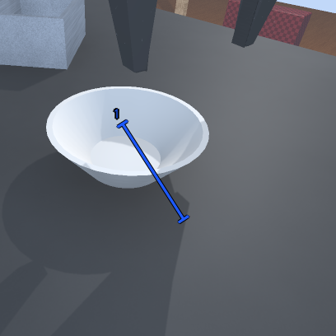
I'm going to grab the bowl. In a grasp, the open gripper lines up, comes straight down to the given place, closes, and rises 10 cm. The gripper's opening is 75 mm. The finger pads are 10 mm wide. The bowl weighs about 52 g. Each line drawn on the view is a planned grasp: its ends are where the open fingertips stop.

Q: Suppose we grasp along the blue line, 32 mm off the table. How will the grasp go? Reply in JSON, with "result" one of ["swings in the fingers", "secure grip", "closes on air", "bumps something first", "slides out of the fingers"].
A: {"result": "closes on air"}
